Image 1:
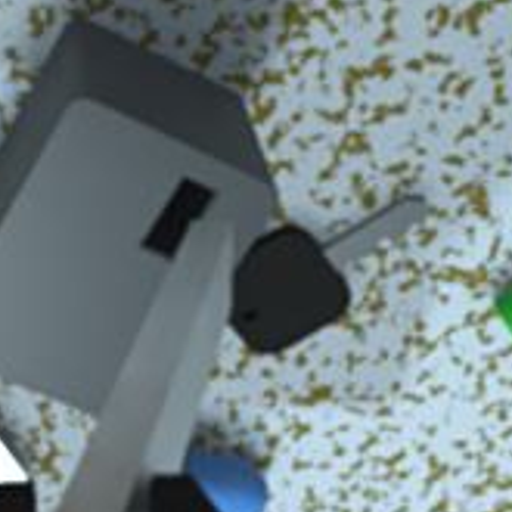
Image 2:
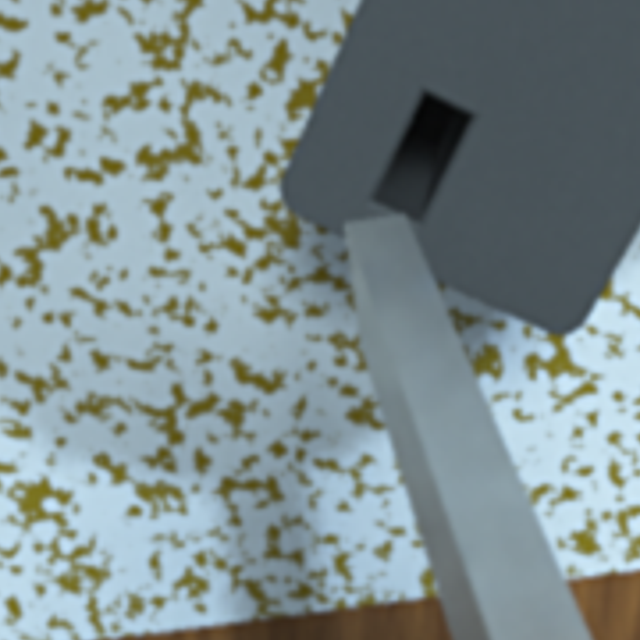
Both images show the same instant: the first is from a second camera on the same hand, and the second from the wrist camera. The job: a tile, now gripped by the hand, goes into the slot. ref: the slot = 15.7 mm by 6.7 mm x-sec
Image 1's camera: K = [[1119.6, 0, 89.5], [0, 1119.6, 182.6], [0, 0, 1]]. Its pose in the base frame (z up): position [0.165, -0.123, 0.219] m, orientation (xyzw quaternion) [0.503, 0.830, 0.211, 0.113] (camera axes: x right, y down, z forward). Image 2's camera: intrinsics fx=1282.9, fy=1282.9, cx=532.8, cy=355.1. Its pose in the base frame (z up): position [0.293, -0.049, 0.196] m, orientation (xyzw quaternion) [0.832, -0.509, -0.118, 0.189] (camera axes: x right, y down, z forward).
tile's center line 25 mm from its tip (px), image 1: x=184, y=336
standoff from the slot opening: 25.1 mm
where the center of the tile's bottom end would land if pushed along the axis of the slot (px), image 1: x=194, y=191
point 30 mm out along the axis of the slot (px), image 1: x=197, y=313
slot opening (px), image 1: x=179, y=219
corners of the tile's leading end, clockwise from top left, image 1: x=193, y=219, x=233, y=222, x=230, y=311, x=191, y=307

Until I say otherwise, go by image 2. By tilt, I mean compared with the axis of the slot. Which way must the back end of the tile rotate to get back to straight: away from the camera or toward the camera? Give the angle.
Toward the camera, 3°

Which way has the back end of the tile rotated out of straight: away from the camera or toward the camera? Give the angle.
Away from the camera, 3°

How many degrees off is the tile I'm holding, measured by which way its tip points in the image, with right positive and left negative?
-18°
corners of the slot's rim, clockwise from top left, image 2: x=423, y=92, x=473, y=117, x=419, y=225, x=371, y=202
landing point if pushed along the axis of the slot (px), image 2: x=403, y=204
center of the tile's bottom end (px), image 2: x=381, y=280
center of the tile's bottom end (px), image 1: x=211, y=265
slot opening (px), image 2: x=421, y=160

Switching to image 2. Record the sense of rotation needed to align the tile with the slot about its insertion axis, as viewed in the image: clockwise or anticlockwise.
clockwise

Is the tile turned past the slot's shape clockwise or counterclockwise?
counterclockwise
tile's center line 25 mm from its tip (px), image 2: x=429, y=410
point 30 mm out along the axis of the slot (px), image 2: x=398, y=246

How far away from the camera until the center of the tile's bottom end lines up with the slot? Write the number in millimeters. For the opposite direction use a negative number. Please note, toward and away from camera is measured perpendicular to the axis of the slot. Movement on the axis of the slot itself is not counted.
-6.3

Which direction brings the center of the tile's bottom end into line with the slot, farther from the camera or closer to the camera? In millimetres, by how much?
6.3 mm closer
